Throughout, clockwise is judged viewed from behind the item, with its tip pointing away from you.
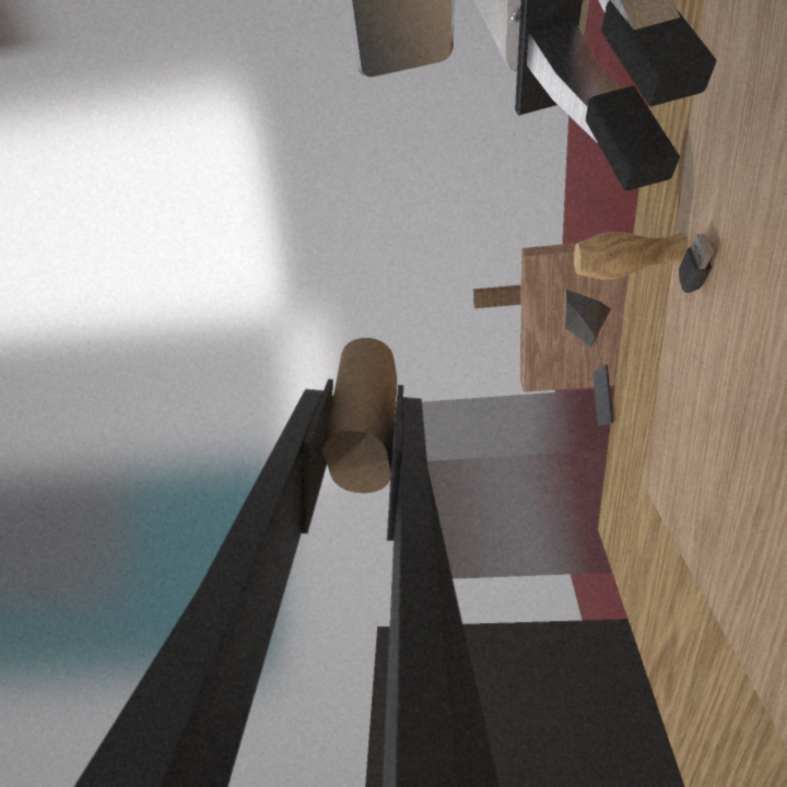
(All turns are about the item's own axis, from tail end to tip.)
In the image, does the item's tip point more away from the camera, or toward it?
Away
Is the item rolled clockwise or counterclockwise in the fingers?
Counterclockwise
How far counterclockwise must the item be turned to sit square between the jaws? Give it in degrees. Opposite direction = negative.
-11
